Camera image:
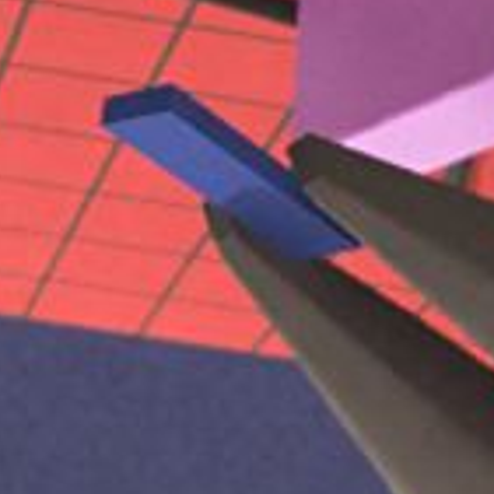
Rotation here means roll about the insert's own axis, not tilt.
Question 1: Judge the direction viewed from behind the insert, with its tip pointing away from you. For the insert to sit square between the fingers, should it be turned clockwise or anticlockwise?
Clockwise

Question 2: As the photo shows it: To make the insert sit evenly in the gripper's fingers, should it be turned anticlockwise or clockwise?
Anticlockwise
